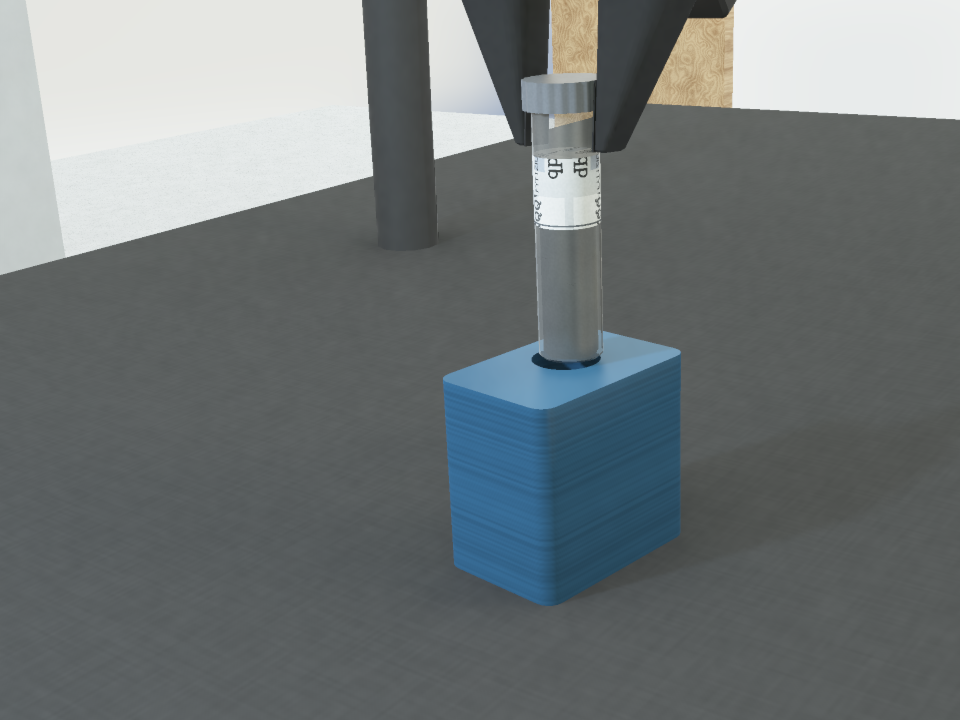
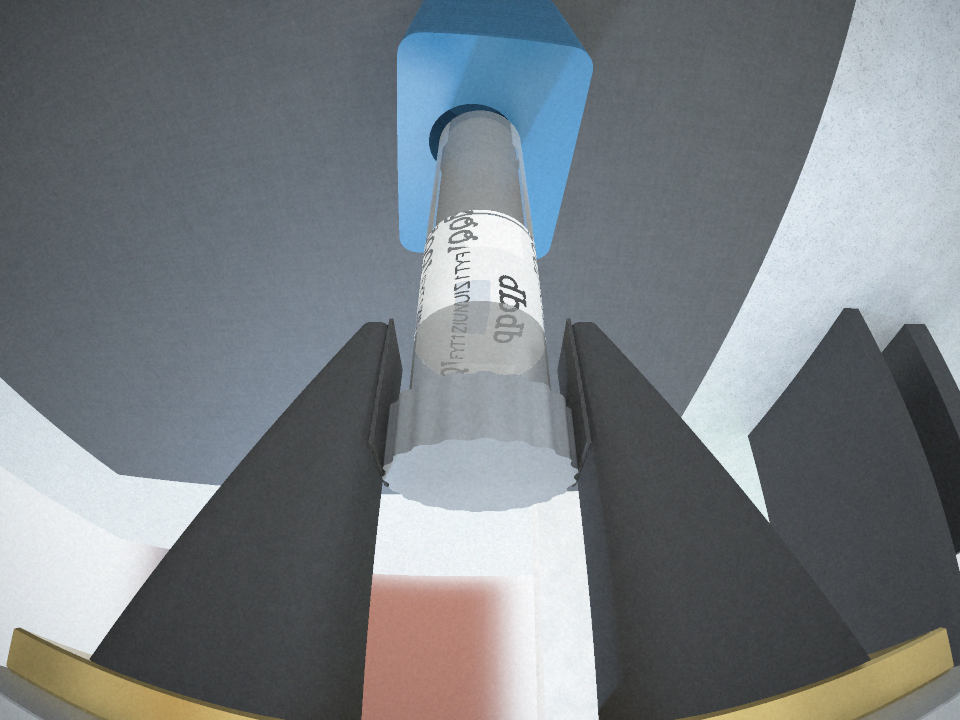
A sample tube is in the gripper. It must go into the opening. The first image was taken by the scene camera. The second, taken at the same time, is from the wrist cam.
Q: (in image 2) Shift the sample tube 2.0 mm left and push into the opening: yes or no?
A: Yes. It's already straight, so go ahead.
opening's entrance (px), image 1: (565, 358)
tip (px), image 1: (571, 353)
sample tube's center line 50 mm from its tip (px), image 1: (567, 205)
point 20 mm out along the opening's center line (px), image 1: (564, 300)
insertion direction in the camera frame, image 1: [0.05, 0.95, 0.32]
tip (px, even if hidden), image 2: (480, 144)
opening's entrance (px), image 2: (472, 142)
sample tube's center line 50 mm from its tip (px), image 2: (480, 274)
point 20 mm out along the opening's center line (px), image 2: (471, 182)
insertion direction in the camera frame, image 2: [0.00, -0.81, 0.59]
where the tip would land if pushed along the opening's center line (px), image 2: (480, 141)
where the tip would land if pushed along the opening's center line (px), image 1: (571, 359)
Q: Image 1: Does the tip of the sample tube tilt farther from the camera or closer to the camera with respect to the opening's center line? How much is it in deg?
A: 0 degrees
